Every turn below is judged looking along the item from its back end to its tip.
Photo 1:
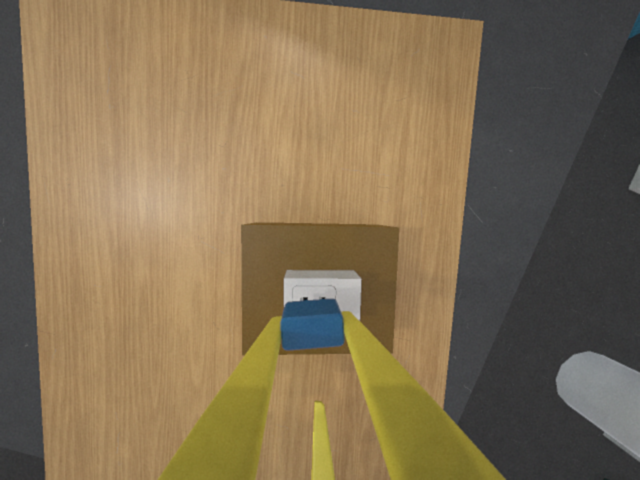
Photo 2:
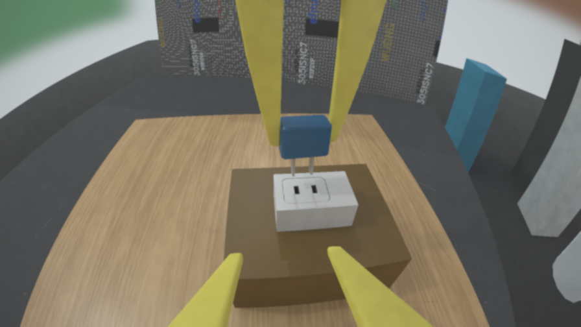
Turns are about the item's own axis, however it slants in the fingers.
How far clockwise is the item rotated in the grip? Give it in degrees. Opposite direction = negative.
0
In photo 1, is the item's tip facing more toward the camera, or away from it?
away
